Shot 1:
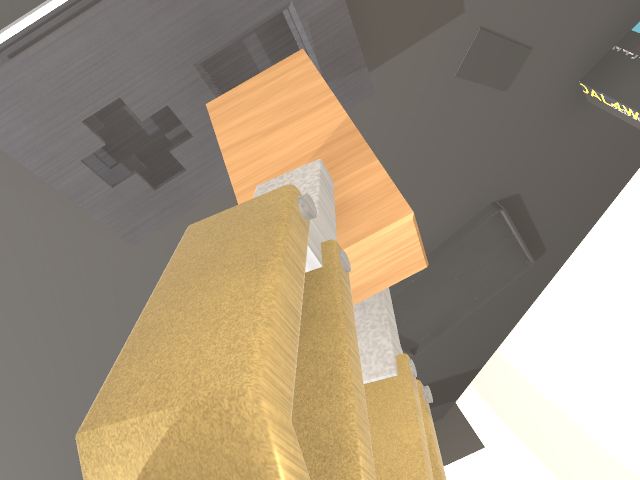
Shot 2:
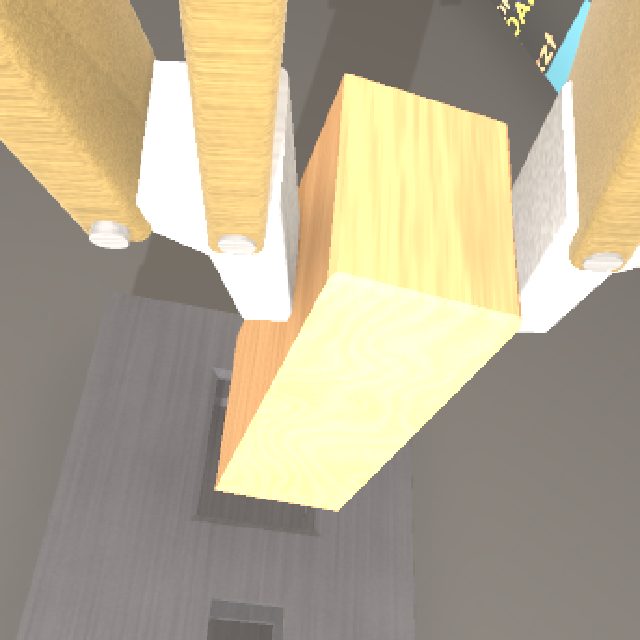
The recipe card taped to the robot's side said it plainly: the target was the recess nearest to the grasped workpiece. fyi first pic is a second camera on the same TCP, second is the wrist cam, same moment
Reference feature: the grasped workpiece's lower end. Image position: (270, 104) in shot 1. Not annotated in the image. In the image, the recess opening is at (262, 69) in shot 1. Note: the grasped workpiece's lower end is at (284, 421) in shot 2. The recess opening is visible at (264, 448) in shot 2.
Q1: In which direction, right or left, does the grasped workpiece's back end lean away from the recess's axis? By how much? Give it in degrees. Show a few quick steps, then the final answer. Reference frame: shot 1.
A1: Leading end at (270, 104)
50 mm back along its center line: (312, 190)
If it were straight, that would be at (319, 175)
The difference has a component of 7.6 px left
At about 3.02 px/mm, that's 7.6 / 3.02 = 2.5 mm
Its back end leans asin(2.5 / 50) = 3° that way, so its leading end points right
=> left, 3°

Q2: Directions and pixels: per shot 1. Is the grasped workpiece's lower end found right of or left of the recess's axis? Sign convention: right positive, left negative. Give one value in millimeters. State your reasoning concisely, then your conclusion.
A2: Leading end at (270, 104), recess at (262, 69)
Gap along the axis ≈ 25.0 mm
Pushed straight in, it lands at (252, 79)
Its miss has a component of 11.3 px left
Scale that way ≈ 2.28 px/mm
Offset = 11.3 / 2.28 = 5.0 mm
=> -5.0

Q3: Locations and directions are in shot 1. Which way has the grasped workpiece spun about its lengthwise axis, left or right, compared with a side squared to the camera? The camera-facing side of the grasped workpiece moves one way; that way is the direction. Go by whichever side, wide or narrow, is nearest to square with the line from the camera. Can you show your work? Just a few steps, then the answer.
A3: Across its leading end, its midline runs from (227, 129) to (313, 80)
Square to the camera, that would run from (226, 126) to (314, 82)
So it's rolled about 3° left
=> left

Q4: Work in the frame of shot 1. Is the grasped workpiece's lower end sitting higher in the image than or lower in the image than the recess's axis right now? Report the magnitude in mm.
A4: lower, 3.4 mm

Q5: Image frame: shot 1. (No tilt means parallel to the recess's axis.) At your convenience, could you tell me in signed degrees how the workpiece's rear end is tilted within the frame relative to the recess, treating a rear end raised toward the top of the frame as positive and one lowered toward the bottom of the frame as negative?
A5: -6°
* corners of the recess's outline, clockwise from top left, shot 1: (199, 65), (289, 8), (317, 73), (239, 122)
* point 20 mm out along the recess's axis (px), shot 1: (277, 89)
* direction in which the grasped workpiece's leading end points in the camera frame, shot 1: [-0.35, -0.73, 0.59]
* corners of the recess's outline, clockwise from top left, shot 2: (218, 374), (323, 391), (316, 529), (197, 513)
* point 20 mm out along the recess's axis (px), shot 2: (278, 410)
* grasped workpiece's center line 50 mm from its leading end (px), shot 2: (352, 314)
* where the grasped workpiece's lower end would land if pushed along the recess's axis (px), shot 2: (267, 468)

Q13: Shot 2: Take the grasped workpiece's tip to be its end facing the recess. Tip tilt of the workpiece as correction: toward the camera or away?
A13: As correction, the tip should be tilted 4° toward the camera.

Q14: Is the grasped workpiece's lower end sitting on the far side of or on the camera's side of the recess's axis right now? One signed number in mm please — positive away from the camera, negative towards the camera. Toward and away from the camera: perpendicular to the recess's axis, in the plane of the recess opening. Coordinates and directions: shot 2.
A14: -5.5

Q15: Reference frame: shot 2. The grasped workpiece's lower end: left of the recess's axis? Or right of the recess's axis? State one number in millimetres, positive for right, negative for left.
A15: 2.5
